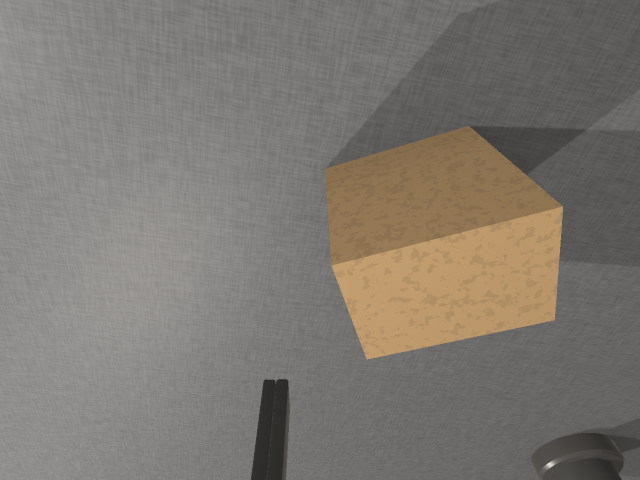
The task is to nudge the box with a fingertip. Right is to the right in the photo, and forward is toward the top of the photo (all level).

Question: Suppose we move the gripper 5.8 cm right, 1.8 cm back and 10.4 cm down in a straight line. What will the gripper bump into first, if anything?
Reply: The box
